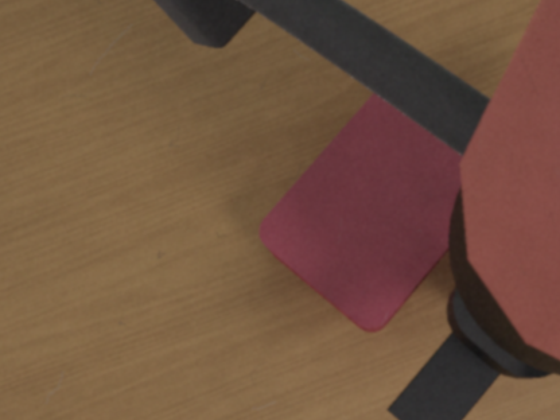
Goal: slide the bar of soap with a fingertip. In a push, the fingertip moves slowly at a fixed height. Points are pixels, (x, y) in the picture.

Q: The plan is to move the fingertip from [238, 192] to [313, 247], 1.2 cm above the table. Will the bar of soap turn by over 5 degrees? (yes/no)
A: yes
